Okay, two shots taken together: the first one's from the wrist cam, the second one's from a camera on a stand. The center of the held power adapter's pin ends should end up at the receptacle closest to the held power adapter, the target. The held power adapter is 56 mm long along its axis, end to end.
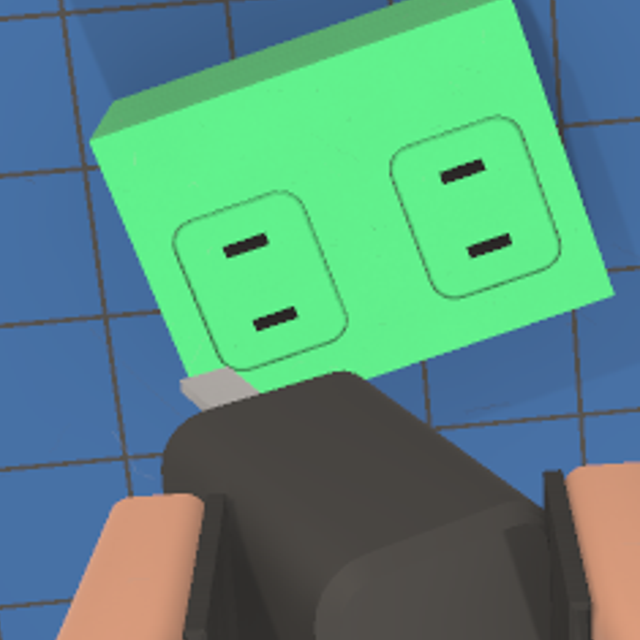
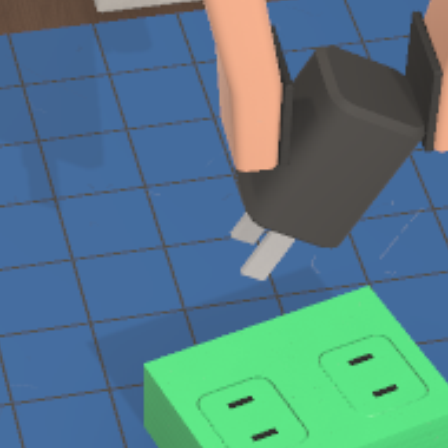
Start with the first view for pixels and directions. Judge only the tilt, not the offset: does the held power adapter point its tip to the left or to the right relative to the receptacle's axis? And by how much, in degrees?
Left, 29°

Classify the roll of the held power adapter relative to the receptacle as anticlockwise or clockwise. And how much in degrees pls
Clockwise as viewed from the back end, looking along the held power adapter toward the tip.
Clockwise, 17°

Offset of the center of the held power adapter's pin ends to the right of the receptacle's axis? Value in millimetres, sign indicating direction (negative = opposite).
-3
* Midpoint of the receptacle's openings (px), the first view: (260, 282)
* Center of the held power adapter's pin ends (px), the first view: (207, 425)
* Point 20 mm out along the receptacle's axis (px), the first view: (250, 334)
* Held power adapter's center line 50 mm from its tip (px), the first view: (418, 617)
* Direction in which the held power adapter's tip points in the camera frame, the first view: [-0.55, -0.21, 0.81]
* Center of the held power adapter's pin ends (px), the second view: (246, 257)
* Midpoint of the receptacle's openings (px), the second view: (252, 418)
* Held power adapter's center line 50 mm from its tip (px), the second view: (360, 106)
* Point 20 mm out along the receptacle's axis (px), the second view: (254, 361)
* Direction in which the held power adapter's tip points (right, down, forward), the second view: [-0.52, 0.63, 0.58]
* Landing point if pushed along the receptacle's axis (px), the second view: (241, 414)
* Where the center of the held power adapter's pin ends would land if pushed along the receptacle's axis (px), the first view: (243, 271)

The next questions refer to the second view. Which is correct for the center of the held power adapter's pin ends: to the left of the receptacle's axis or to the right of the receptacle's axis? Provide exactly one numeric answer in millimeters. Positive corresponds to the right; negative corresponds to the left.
-3

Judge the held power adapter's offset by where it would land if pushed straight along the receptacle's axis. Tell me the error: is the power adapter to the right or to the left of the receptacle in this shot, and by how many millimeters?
To the left, 3 millimeters
